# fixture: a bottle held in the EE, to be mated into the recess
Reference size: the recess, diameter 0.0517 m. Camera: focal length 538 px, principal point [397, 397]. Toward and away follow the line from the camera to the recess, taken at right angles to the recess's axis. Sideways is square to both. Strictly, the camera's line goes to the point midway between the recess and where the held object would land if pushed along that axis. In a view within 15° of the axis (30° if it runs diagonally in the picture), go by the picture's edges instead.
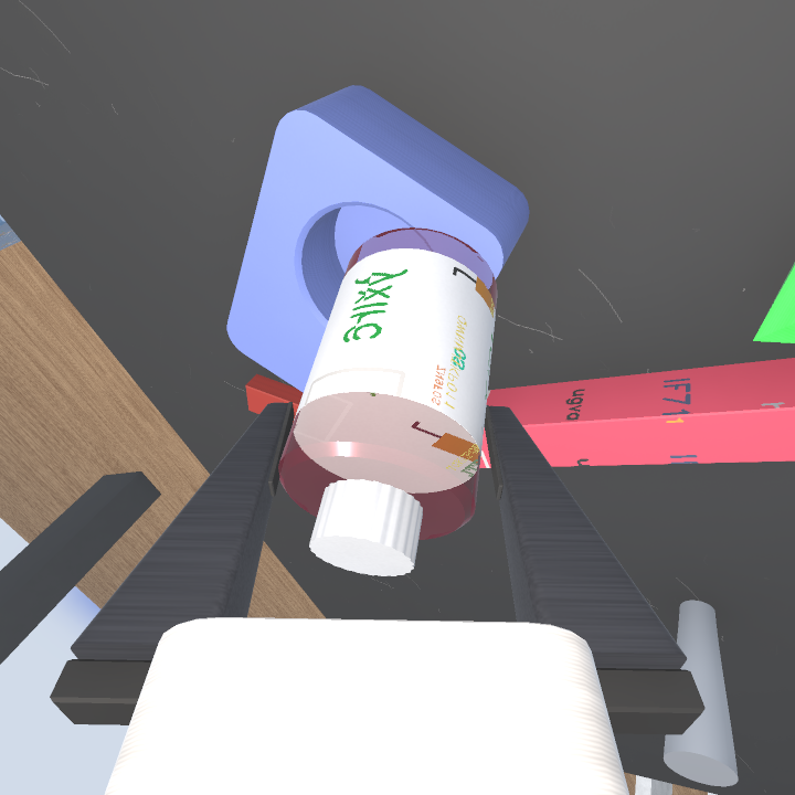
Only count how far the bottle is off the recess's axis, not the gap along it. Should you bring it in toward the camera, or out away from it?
Out away from it
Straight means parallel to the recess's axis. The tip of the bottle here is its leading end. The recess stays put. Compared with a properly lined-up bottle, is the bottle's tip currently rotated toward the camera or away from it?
The tip is rotated 4.8° toward the camera.
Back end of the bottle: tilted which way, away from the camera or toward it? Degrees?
Away from the camera, 4.8°
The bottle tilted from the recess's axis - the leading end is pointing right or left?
left
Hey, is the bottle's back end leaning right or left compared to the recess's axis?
right
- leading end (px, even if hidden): [421, 287]
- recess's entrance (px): [367, 285]
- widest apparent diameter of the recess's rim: 159 px
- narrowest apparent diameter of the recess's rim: 124 px
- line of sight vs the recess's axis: 37.8°
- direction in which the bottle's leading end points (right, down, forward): [0.18, -0.80, 0.57]
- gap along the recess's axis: 12.7 mm
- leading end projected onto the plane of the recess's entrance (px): [435, 268]
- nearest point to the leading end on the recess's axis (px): [350, 303]
